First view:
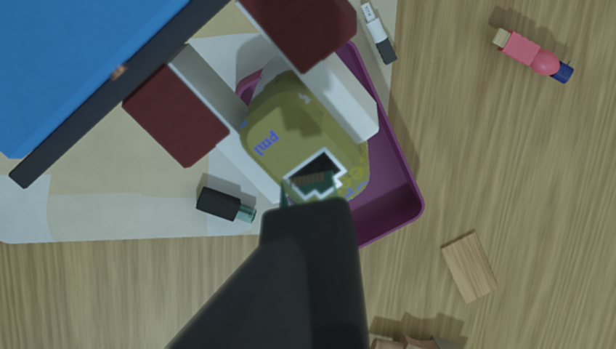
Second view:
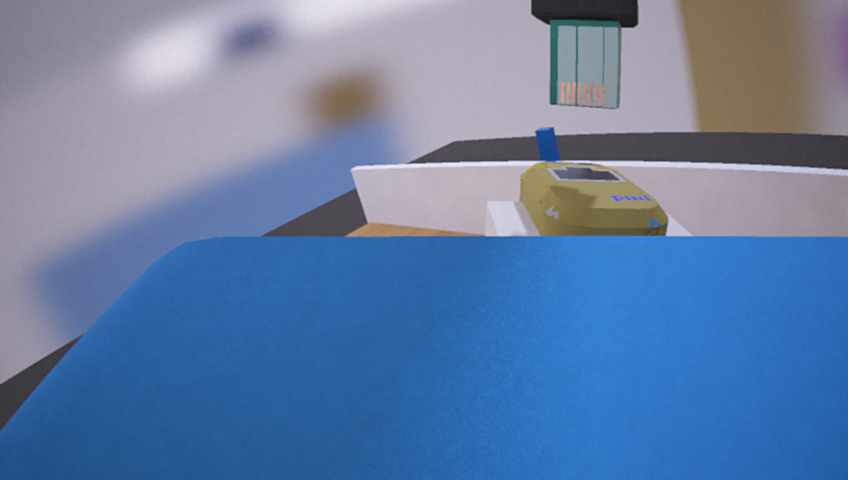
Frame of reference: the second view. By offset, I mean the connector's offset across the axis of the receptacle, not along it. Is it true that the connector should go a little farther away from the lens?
Yes
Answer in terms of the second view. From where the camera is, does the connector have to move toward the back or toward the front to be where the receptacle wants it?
back
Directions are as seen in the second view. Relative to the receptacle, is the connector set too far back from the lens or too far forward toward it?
Too far forward toward the lens, 4.2 mm.
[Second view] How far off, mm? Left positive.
1.1 mm
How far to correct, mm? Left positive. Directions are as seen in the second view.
-1.1 mm
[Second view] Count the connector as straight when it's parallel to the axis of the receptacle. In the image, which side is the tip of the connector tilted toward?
Right
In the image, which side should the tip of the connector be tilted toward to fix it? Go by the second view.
Left
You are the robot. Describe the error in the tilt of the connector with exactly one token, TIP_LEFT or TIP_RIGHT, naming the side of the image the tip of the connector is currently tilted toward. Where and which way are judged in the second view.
TIP_RIGHT
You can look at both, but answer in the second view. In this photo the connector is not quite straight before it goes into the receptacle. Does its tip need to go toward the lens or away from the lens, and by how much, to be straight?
Away from the lens, 4°
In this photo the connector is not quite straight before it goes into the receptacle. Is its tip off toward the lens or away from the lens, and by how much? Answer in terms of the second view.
Toward the lens, 4°
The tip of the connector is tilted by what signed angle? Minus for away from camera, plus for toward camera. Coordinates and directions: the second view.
+4°
